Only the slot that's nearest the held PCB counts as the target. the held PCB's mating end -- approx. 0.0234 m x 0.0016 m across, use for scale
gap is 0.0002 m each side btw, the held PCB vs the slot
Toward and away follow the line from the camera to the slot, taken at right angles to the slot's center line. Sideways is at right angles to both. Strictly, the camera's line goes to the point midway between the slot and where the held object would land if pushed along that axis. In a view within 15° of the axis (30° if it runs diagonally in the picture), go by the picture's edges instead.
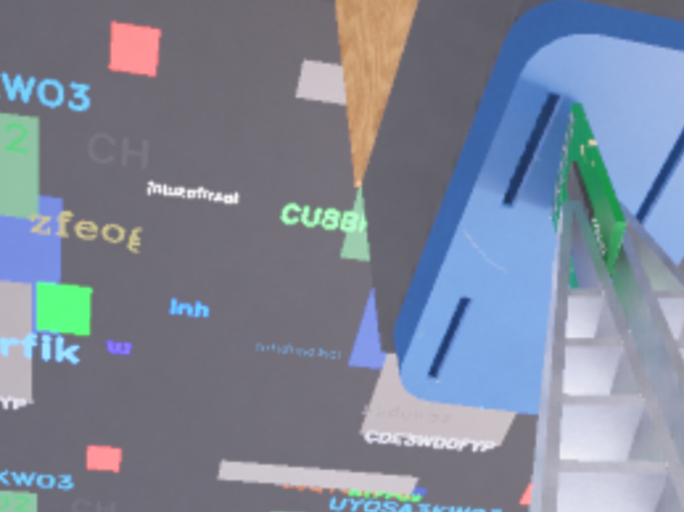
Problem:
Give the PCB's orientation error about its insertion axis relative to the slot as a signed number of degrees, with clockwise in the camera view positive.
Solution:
-13°
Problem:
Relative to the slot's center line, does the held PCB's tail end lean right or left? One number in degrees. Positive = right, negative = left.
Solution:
-3
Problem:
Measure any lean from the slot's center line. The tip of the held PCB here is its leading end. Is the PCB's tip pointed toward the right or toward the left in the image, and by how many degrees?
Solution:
Toward the right, 3°
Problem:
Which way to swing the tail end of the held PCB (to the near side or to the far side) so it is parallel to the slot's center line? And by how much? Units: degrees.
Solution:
far side, 2°
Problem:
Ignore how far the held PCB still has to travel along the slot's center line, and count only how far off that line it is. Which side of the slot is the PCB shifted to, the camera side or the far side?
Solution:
The far side, 4 mm.
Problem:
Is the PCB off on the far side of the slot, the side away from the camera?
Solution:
Yes
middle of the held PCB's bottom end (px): (564, 159)
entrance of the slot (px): (530, 153)
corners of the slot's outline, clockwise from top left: (550, 94), (561, 96), (512, 206), (502, 205)
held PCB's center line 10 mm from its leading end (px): (575, 192)
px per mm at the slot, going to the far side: 4.5
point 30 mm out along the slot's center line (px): (572, 265)
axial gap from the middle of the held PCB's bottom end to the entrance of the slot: 0 mm
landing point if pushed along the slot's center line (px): (564, 158)
